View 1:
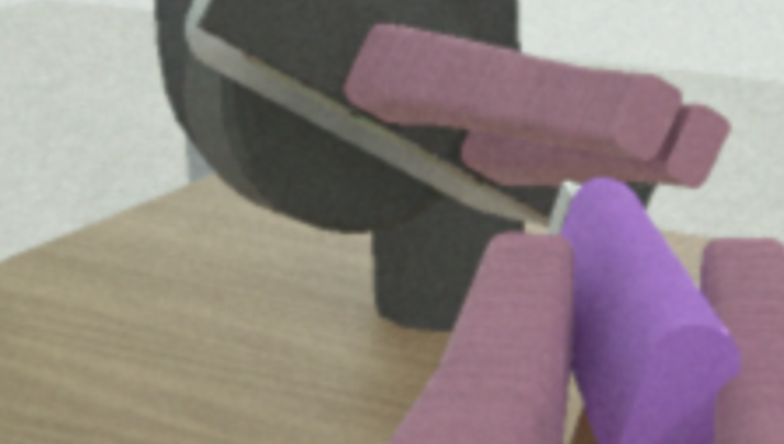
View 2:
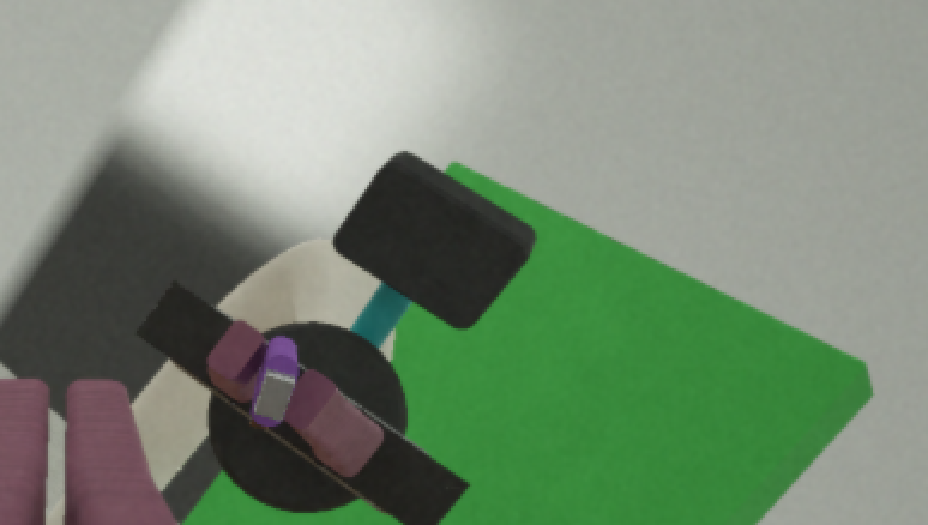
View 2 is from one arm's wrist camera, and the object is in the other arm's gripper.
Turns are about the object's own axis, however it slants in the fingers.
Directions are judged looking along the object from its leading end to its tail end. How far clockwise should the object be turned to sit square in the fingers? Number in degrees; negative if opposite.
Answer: 17.8
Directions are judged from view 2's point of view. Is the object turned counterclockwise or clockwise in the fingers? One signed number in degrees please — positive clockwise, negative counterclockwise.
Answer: -17.8
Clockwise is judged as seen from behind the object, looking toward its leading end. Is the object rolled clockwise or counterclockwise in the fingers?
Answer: clockwise
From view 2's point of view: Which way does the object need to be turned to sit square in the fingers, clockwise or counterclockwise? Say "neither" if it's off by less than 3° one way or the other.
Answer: clockwise
